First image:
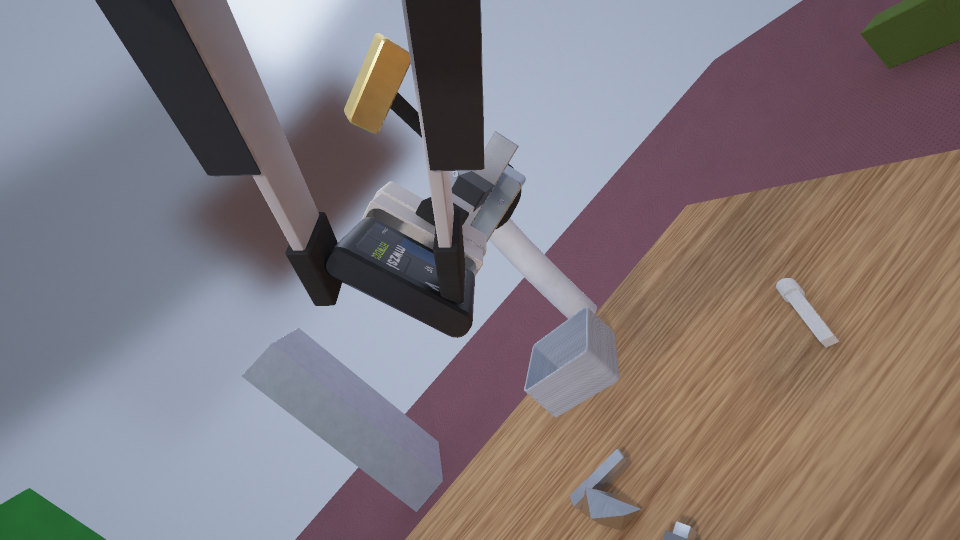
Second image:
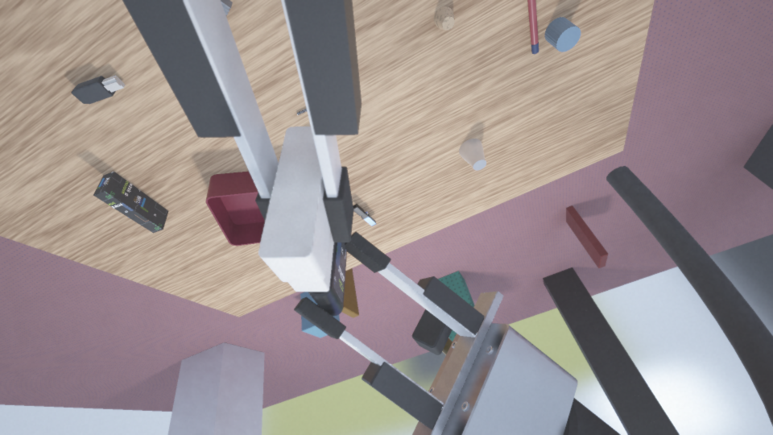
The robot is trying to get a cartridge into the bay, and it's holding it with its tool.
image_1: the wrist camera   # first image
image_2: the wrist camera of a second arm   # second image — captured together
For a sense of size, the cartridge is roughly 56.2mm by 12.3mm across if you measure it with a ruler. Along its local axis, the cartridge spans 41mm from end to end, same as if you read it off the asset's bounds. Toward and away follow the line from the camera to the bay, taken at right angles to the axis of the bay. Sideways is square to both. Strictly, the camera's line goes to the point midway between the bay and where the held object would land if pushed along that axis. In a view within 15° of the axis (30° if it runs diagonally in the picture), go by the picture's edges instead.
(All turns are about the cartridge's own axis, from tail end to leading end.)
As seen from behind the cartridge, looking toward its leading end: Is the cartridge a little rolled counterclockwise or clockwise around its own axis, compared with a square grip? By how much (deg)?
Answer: Clockwise, 32°
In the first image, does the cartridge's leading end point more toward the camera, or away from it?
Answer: Away
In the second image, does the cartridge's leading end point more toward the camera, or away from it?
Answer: Toward
